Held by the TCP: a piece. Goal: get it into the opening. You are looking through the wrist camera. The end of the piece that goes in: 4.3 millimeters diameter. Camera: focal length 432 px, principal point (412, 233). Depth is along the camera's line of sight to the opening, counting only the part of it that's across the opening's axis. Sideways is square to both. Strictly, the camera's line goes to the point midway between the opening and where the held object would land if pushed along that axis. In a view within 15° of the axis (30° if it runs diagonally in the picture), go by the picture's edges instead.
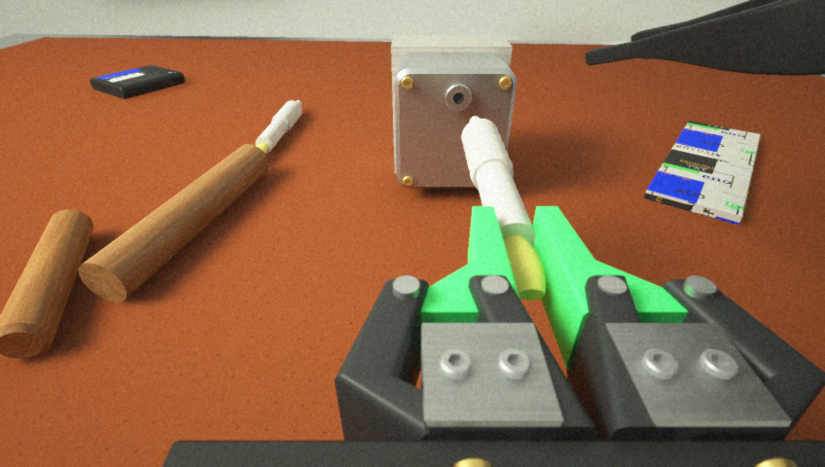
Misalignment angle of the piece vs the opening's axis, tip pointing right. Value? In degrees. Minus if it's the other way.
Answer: 0
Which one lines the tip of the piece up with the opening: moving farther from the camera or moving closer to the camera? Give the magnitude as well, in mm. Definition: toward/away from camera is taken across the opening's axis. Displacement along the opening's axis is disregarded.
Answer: Closer, 2 mm
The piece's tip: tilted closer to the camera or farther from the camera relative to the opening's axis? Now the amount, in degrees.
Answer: 0 deg
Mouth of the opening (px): (458, 98)
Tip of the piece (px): (475, 121)
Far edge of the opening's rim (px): (460, 103)
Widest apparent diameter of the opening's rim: 12 px
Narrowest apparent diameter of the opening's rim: 11 px
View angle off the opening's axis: 19 deg
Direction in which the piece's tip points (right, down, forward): [0.00, -0.58, 0.82]
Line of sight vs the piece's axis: 22 deg
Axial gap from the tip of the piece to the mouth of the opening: 27 mm
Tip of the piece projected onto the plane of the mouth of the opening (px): (467, 98)
